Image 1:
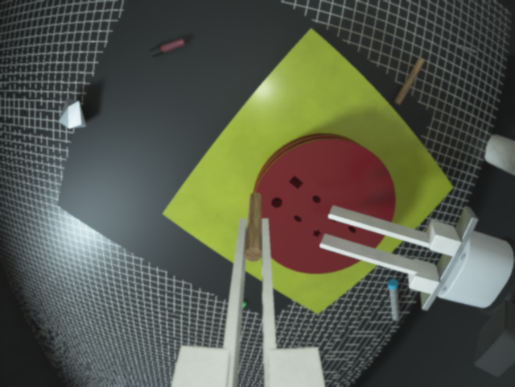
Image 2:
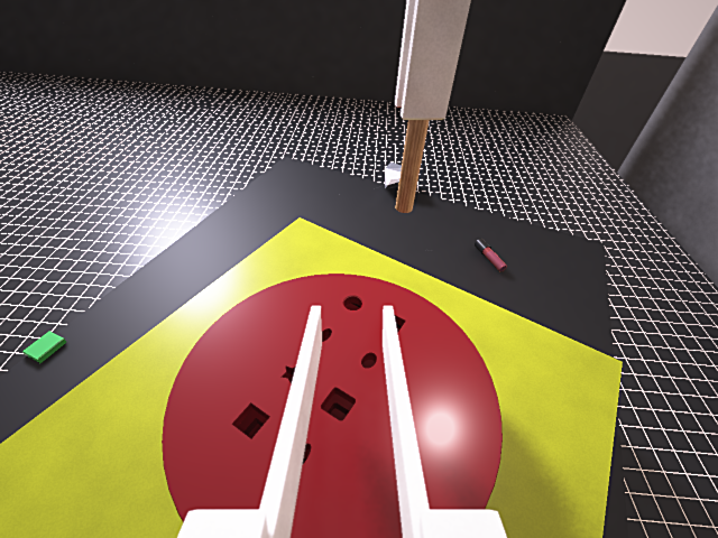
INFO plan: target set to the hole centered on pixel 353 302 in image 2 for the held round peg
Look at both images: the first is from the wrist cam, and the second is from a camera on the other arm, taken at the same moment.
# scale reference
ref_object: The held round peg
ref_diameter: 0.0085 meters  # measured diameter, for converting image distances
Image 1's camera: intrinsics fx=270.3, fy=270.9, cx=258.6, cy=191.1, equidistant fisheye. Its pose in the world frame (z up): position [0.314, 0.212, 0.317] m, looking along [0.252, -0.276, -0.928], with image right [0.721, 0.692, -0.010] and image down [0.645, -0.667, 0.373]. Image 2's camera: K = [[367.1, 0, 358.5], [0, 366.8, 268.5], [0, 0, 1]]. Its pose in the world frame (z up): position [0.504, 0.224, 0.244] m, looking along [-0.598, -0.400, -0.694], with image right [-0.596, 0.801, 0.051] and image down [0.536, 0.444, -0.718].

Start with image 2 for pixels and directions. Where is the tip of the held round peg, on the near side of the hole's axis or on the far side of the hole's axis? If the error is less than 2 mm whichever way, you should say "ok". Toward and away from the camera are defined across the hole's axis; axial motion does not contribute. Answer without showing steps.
Far side
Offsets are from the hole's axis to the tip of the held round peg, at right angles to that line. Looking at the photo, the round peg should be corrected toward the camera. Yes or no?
Yes
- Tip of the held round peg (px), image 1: [255, 197]
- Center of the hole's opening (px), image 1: [277, 202]
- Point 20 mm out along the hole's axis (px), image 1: [278, 212]
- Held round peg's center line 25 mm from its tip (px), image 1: [254, 213]
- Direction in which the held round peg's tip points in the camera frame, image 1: [0.00, -0.37, 0.93]
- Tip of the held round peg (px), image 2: [403, 208]
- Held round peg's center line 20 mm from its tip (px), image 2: [409, 172]
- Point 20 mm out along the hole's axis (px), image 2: [354, 277]
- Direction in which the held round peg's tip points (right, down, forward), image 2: [-0.05, 0.71, 0.70]
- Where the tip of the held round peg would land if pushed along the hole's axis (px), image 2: [392, 275]
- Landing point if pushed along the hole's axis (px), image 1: [256, 175]
